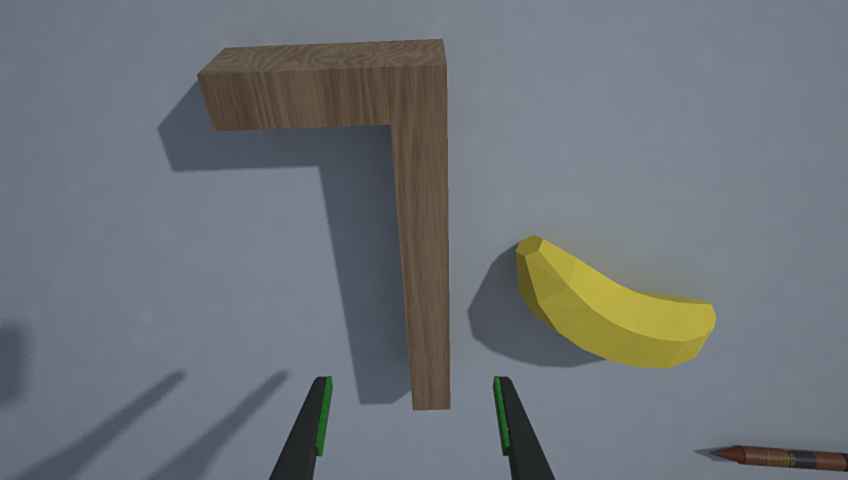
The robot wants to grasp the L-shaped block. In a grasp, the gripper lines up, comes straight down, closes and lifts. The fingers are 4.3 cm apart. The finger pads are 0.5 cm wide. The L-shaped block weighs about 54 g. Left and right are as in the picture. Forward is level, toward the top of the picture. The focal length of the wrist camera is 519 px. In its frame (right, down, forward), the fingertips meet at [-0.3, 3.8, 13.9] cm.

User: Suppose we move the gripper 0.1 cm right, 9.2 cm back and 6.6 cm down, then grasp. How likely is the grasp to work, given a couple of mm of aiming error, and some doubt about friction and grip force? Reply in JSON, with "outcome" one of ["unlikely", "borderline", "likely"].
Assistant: {"outcome": "unlikely"}

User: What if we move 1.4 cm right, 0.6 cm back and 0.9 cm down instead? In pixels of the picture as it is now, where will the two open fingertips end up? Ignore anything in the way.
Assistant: [388, 368] and [536, 368]

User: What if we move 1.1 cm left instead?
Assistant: [292, 381] and [453, 381]

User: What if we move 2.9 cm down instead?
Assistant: [344, 306] and [482, 306]
